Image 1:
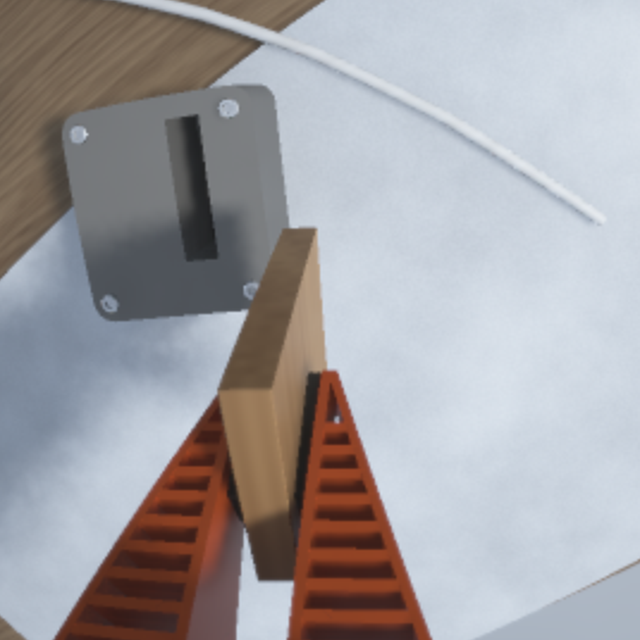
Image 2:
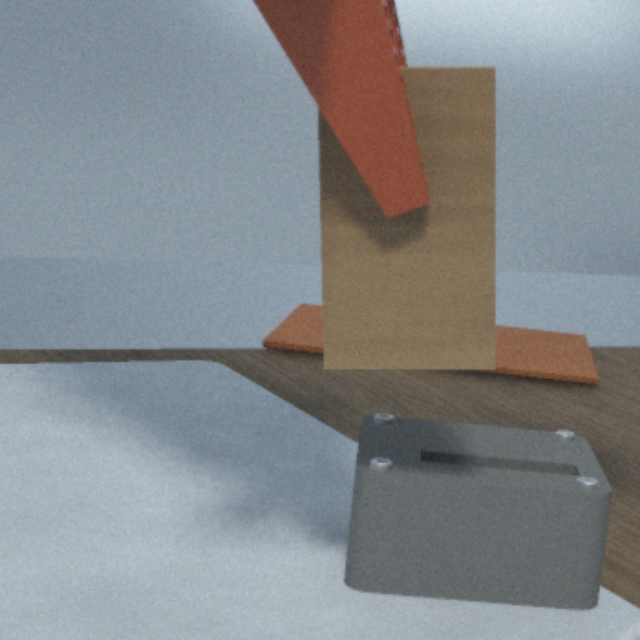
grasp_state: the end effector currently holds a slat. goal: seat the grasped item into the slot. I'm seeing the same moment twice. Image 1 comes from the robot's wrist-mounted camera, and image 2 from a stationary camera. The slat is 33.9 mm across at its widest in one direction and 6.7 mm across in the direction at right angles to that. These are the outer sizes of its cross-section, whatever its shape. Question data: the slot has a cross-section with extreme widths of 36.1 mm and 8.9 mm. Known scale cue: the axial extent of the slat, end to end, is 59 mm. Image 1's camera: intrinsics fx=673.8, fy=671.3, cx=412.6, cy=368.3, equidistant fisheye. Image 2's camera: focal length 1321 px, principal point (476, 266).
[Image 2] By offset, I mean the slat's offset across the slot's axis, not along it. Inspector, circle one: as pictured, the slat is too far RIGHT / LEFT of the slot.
Left

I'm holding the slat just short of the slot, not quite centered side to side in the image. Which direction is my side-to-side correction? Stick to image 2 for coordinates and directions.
Rightward.

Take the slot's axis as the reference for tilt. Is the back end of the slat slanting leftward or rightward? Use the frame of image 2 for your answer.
It slants leftward.

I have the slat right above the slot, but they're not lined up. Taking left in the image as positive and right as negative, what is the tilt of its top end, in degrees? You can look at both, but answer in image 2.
6°

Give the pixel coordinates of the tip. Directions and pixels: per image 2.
(410, 365)

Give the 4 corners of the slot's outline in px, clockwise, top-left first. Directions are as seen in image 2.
(420, 450), (575, 464), (580, 475), (420, 461)

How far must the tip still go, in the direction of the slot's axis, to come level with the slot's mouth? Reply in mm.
26.8 mm

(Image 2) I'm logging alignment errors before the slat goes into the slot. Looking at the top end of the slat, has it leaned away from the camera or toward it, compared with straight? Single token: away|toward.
toward

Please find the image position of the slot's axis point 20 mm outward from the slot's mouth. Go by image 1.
(161, 205)

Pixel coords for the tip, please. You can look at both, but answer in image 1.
(306, 305)

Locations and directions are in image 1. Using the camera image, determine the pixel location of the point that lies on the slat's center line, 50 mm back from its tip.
(271, 455)

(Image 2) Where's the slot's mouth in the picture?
(499, 463)

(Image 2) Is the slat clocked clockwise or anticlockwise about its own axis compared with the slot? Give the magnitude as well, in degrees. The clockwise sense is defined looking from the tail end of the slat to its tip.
Clockwise, 4°

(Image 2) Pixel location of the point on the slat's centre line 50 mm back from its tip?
(407, 115)

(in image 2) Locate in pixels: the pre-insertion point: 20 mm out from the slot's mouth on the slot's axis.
(509, 377)

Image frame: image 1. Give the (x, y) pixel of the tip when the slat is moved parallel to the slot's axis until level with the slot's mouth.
(324, 269)

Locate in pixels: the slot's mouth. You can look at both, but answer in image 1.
(191, 189)

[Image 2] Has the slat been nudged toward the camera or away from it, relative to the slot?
Toward it

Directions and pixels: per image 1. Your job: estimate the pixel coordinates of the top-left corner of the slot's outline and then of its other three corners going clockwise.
(164, 119), (198, 114), (218, 258), (186, 261)

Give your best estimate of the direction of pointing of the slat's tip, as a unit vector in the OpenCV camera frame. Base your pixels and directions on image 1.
[-0.04, -0.51, 0.86]

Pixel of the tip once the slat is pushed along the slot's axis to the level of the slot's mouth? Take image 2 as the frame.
(397, 495)

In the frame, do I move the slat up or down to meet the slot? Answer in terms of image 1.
up

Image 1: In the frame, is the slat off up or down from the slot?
down

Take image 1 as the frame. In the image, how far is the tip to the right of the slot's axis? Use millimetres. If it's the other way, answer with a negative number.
+32.1

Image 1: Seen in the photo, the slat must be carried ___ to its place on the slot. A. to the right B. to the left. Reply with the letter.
B
